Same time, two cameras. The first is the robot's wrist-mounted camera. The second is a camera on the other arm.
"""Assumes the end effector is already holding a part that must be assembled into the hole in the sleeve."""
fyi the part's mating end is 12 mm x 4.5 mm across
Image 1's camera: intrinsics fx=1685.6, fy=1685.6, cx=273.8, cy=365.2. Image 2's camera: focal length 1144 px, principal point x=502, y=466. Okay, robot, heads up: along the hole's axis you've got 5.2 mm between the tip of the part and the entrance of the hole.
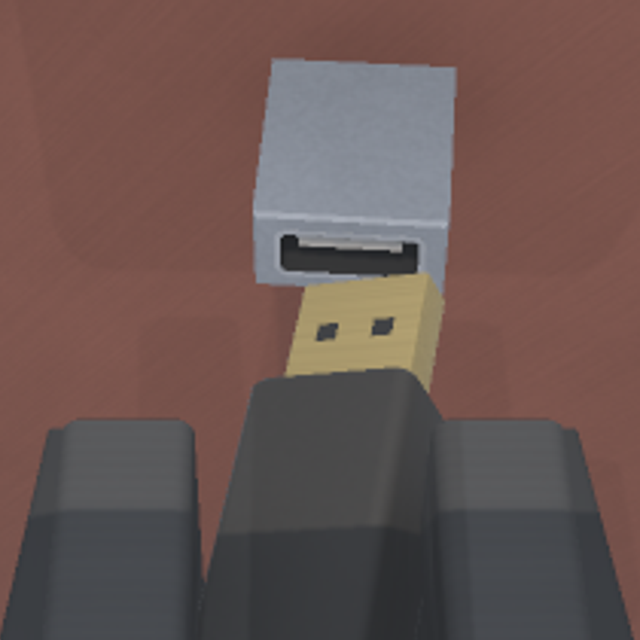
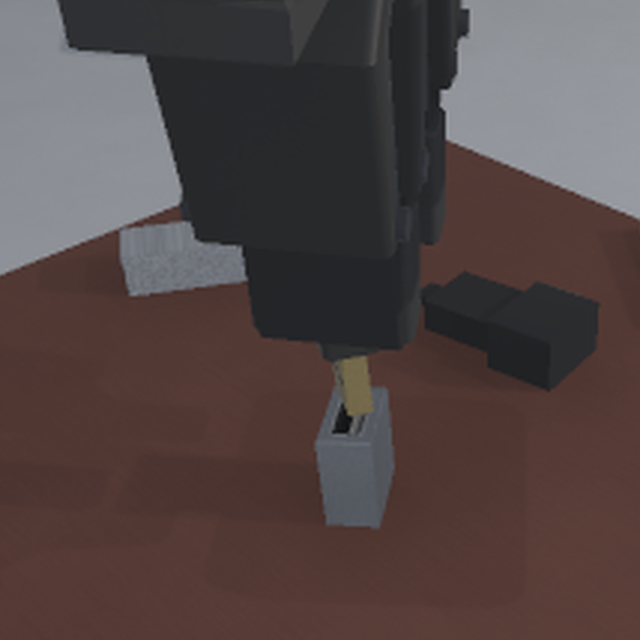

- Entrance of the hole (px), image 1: x=349, y=256
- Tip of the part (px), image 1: x=374, y=292
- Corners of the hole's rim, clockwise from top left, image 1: x=280, y=234, x=419, y=242, x=417, y=278, x=281, y=270
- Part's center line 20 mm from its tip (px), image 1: x=335, y=484
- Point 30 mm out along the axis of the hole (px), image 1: x=324, y=537
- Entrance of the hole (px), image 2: x=352, y=413
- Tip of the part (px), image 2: x=354, y=399
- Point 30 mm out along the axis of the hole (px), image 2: x=336, y=270
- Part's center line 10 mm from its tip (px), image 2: x=347, y=350
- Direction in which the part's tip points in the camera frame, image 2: [0.05, 0.83, 0.55]
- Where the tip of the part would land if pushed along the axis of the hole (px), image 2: x=357, y=422
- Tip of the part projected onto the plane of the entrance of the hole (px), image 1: x=378, y=248
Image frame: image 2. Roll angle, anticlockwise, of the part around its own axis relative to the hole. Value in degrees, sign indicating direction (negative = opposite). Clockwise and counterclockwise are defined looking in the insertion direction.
23
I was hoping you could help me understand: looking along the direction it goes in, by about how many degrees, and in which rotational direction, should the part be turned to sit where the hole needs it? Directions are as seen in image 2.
23° clockwise
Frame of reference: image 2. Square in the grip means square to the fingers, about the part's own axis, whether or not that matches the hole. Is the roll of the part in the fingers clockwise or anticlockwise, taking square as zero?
Anticlockwise
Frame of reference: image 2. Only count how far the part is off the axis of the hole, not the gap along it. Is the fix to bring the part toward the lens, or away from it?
Away from the lens, 3 mm.
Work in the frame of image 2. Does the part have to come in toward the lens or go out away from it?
out
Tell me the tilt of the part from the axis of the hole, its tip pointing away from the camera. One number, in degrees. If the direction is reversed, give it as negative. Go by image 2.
-7
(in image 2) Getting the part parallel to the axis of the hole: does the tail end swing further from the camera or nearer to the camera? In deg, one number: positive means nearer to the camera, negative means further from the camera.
7
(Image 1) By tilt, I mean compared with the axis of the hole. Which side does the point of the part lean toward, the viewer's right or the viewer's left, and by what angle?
The viewer's right, 6°
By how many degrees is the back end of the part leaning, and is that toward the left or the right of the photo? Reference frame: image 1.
6°, toward the left.
